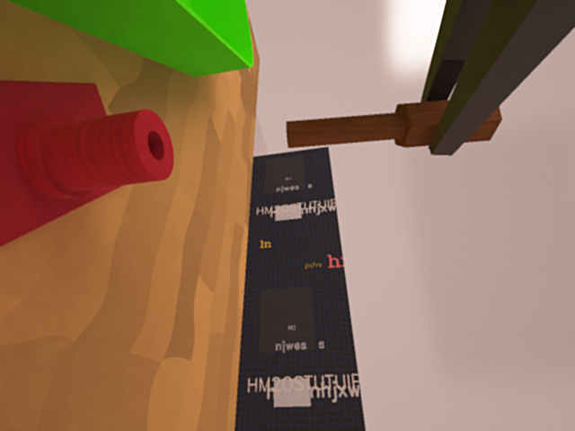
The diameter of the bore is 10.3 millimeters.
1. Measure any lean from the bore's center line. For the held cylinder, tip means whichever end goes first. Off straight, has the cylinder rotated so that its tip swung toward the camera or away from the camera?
Toward the camera

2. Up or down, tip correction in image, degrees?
Down 3°

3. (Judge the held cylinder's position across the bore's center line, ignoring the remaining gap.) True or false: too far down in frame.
True

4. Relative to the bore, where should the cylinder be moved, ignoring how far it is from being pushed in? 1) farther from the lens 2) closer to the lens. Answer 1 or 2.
2

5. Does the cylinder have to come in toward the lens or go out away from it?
in

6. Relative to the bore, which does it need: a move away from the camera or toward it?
toward
